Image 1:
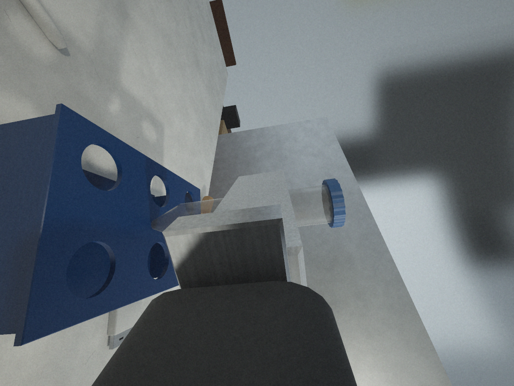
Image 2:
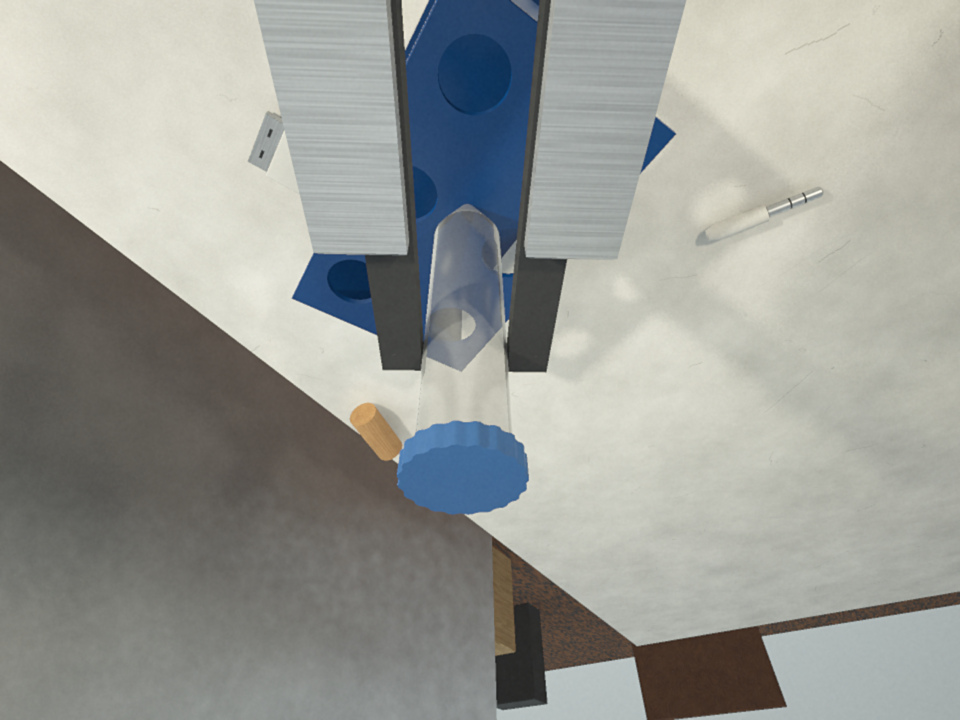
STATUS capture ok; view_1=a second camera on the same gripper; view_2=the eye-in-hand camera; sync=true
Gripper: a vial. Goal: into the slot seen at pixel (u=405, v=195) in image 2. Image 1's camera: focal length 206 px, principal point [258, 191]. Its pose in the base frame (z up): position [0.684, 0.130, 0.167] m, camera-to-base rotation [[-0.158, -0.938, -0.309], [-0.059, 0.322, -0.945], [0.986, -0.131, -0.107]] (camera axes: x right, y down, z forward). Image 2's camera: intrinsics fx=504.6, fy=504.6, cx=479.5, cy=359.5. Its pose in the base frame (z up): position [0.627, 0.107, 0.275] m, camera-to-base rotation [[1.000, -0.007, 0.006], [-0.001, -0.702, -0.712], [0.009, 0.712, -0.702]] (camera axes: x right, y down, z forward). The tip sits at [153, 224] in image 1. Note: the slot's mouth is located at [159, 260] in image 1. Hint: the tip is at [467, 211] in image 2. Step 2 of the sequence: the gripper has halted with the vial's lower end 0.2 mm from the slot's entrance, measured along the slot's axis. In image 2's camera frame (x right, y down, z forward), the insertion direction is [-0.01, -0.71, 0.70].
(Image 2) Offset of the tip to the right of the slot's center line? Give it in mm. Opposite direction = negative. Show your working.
Tip at [467, 211], slot at [405, 195]
Gap along the axis ≈ 0.2 mm
Pushed straight in, it lands at [467, 210]
Its miss has a component of 62.8 px right
Scale that way ≈ 2.25 px/mm
Offset = 62.8 / 2.25 = 27.9 mm
Final answer: 27.9
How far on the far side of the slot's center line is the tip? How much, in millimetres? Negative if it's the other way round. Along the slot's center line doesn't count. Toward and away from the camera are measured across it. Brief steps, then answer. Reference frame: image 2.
Image 2: tip at [467, 211], slot at [405, 195]
Image 1: tip at [153, 224], slot at [159, 260]
Let g be the gap along the axis, d the offset away from image 2's camera, and s the offset to the right in image 2
s ≈ 27.9 mm
In image 2 it looks 0.1 mm out along the axis: 0.47 g + 0.87 d - 0.11 s = 0.1
In image 1 it looks -4.5 mm out along the axis: 0.84 g + 0.49 d - 0.23 s = -4.5
Solving: g = 0.2 mm, d = 3.5 mm
Final answer: 3.5
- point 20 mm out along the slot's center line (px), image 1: [183, 257]
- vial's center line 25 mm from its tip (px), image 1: [184, 221]
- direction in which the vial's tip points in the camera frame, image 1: [-0.99, 0.13, 0.11]
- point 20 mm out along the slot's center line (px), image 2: [401, 218]
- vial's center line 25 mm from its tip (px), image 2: [466, 241]
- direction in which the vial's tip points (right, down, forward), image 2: [-0.01, -0.71, 0.70]
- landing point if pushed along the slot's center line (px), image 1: [153, 224]
